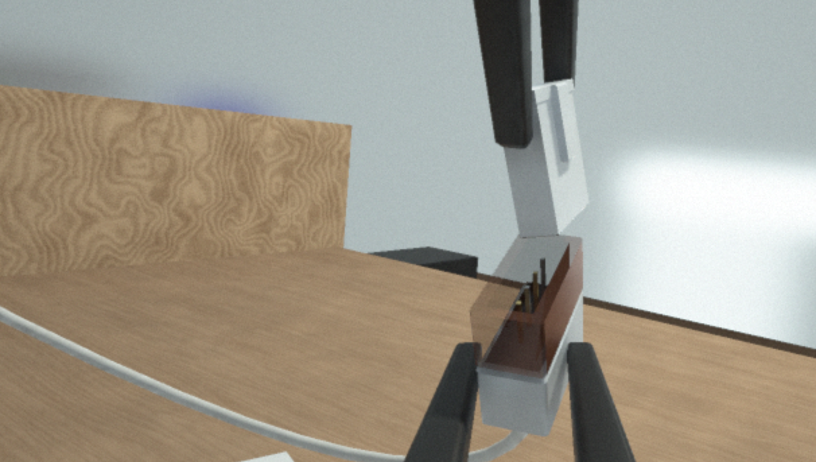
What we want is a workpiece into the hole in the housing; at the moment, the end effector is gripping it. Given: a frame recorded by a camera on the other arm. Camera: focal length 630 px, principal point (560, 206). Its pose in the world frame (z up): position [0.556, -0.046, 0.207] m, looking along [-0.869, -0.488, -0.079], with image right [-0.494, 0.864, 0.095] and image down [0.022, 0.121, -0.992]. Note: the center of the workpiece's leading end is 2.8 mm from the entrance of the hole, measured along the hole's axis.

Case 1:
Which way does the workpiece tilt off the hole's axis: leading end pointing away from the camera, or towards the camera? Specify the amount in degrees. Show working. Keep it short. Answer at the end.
If it were straight, the workpiece would be seen about 60° from end-on
It's seen about 76° from end-on
Its back end leans 76 - 60 = 16° away from the camera, so its leading end points towards the camera
Answer: 16 deg towards

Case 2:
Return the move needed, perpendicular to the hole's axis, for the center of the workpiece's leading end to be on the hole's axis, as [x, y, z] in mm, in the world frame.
[11.3, 2.1, -5.3]

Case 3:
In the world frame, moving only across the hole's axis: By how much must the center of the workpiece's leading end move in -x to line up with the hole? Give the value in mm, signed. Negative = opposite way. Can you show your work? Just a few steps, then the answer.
Move right ≈ -4.8 mm, along [-0.52, 0.85, 0.13]
Move away from the camera ≈ -11.7 mm, along [-0.75, -0.52, 0.40]
x: -4.8 × -0.52 + -11.7 × -0.75 = 11.3 mm
Answer: -11.3

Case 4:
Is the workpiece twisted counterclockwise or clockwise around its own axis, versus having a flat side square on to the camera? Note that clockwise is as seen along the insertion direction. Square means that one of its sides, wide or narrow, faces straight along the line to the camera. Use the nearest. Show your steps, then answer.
Across its leading end, its midline runs from (539, 221) to (575, 218)
Square to the camera, that would run from (538, 223) to (576, 216)
So it's rolled about 20° clockwise
Answer: Clockwise

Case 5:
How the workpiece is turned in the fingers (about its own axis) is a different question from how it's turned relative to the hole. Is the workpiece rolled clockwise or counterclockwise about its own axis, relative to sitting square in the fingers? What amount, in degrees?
1 deg counterclockwise

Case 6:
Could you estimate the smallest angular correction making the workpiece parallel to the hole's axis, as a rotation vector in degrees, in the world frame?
[-13, 9, 5]

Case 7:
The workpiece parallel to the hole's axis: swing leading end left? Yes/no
Yes

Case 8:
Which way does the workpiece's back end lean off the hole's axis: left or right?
Left

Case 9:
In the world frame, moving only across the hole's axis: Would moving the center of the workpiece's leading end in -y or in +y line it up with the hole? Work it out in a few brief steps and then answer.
Move right ≈ -4.8 mm, along [-0.52, 0.85, 0.13]
Move away from the camera ≈ -11.7 mm, along [-0.75, -0.52, 0.40]
y: -4.8 × 0.85 + -11.7 × -0.52 = 2.0 mm
Answer: +y

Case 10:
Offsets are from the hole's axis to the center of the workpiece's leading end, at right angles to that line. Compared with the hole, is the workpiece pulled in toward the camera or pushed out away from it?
Pushed out

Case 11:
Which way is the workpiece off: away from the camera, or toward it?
away

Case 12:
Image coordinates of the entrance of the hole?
(530, 271)

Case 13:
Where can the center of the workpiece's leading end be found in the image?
(557, 220)

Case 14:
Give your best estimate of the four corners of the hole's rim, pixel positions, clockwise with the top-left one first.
(528, 237), (569, 242), (533, 314), (485, 306)

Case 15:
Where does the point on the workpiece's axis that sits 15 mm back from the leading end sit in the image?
(543, 135)

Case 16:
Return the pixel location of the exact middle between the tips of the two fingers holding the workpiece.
(539, 116)

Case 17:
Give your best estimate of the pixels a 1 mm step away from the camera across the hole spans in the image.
3.5

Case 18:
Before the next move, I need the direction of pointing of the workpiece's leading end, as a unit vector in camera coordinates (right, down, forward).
[0.16, 0.96, 0.23]

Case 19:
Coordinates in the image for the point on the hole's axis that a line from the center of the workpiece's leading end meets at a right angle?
(530, 257)

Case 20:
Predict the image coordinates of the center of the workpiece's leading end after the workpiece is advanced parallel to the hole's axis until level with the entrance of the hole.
(557, 233)
